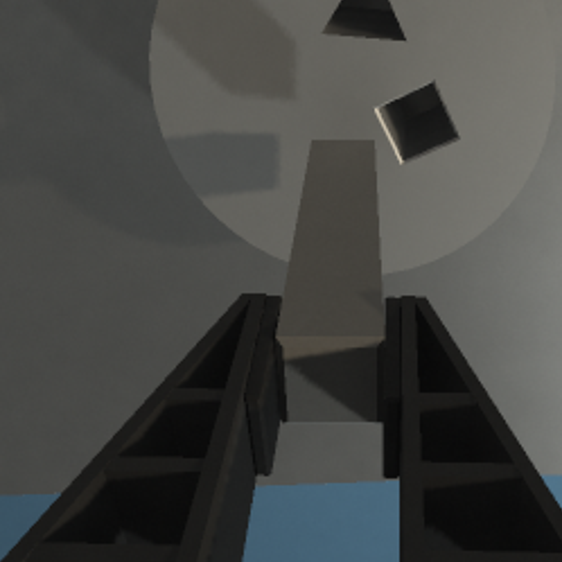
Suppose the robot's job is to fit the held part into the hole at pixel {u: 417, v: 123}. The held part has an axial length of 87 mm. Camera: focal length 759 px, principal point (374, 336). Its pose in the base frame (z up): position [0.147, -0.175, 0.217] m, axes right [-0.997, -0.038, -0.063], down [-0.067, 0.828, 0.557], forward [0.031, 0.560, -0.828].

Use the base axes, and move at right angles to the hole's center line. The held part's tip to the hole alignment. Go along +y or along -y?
-y

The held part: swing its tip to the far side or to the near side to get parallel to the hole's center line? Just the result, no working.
Near side

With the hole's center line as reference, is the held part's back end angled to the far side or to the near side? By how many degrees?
3 degrees to the near side

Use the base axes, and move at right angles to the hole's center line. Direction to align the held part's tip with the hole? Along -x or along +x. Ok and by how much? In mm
16 mm -x

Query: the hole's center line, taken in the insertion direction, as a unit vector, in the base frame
[0.00, 0.00, -1.00]

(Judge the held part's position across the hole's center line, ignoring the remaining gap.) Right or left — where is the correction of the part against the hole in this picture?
Right

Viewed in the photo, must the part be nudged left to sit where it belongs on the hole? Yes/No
No

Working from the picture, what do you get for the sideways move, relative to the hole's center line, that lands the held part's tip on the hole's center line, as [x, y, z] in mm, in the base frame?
[-16.5, -6.8, 0.0]

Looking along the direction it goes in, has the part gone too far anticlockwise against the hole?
No

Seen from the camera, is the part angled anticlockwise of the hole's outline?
No

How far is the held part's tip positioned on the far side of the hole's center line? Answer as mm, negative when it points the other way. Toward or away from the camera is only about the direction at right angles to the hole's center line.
+9

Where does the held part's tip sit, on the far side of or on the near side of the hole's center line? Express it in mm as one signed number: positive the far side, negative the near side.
+9

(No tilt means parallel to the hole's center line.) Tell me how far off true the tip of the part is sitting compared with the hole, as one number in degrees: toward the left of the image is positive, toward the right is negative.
4°

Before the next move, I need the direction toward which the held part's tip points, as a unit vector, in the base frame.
[0.08, 0.04, -1.00]

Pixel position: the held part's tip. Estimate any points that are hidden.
(343, 169)

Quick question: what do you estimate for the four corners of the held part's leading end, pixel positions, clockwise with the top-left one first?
(316, 143), (370, 143), (370, 194), (318, 194)

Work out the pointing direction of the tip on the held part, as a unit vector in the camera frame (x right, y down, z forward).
[-0.02, -0.52, 0.85]

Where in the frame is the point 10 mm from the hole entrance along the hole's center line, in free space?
(416, 137)

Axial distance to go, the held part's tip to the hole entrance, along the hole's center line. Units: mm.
15 mm

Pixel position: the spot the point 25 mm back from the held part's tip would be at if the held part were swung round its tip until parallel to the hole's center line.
(331, 215)

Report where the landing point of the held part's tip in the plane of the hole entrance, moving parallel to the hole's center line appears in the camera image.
(349, 146)

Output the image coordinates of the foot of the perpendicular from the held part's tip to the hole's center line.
(416, 145)

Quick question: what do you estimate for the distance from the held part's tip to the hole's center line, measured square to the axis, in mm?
18
